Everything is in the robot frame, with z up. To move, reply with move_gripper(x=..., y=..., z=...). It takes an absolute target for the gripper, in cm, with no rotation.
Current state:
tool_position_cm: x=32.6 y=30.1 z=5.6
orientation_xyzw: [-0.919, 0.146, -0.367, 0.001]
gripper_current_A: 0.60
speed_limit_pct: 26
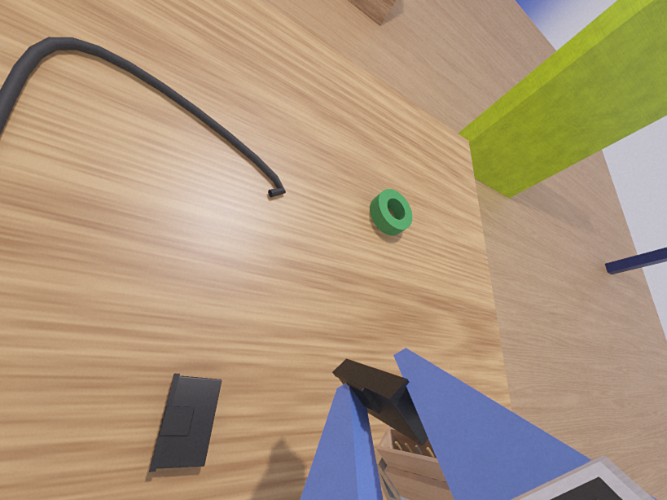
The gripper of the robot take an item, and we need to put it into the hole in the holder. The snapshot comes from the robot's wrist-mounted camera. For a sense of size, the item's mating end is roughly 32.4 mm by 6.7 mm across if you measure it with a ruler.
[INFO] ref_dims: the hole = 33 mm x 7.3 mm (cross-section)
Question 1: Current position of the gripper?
x=32.6 y=30.1 z=5.6
